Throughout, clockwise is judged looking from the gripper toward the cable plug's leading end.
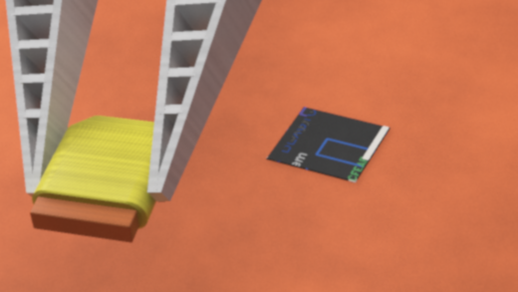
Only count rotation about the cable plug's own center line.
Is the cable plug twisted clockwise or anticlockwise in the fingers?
anticlockwise
